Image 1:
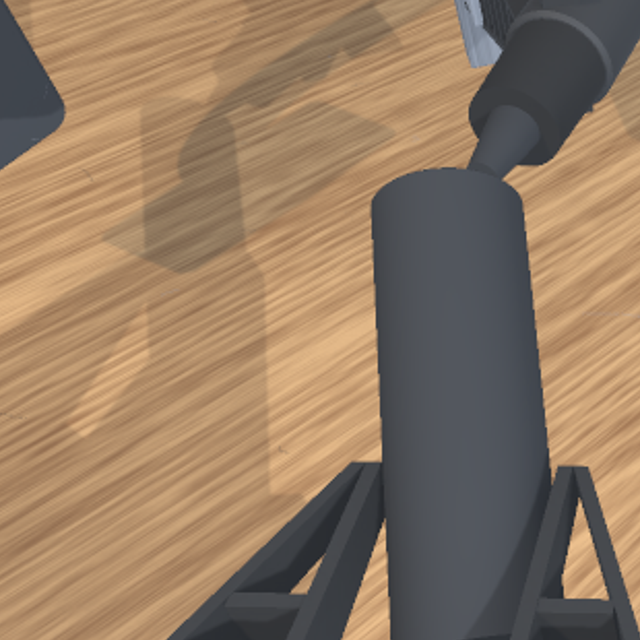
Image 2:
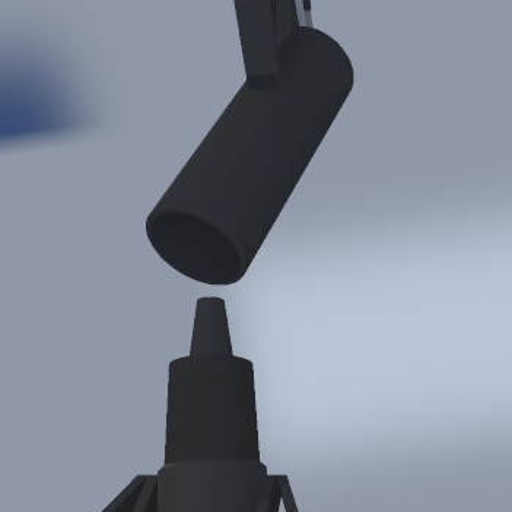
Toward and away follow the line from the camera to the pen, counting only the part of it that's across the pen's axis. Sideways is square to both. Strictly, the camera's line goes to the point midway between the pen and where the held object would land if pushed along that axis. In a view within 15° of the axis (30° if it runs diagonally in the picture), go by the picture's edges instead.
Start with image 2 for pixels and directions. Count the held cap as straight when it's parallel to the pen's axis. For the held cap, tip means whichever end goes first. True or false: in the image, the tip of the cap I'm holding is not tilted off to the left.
False
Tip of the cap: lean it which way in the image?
Right
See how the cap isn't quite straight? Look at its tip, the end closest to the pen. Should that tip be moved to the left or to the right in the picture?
Right
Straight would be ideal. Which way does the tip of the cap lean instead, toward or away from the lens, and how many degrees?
Toward the lens, 18°
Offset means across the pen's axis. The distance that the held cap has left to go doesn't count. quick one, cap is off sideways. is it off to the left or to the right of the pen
to the left
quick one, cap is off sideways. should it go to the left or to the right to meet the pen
to the right
